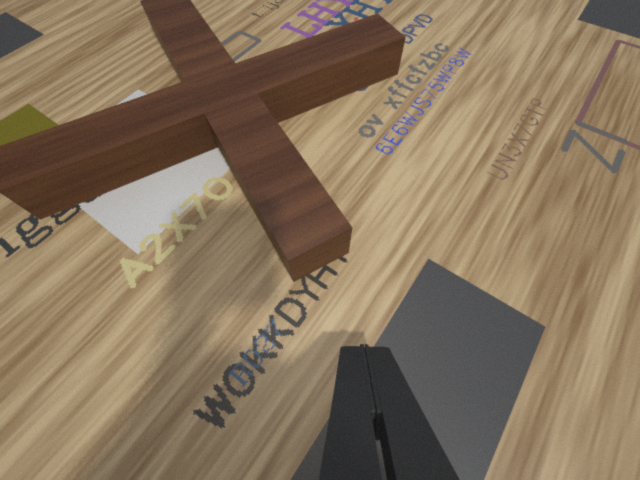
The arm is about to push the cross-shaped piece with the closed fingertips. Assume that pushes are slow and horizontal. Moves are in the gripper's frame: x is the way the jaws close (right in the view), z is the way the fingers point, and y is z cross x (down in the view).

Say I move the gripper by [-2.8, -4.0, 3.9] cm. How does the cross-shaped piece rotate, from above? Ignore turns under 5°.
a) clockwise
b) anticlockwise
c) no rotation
c

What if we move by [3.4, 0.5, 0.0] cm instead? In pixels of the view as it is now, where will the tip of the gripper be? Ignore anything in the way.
[487, 374]
